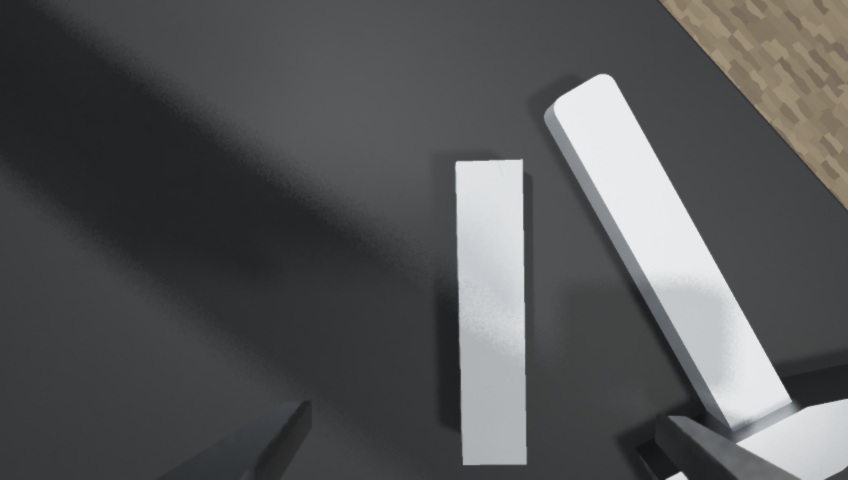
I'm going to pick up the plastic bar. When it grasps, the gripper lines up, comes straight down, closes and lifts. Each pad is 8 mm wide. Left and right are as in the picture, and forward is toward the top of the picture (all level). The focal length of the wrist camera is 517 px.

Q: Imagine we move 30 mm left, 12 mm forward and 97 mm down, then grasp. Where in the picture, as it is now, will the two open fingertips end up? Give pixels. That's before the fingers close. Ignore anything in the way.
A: [302, 302] and [503, 308]

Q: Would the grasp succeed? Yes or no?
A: No
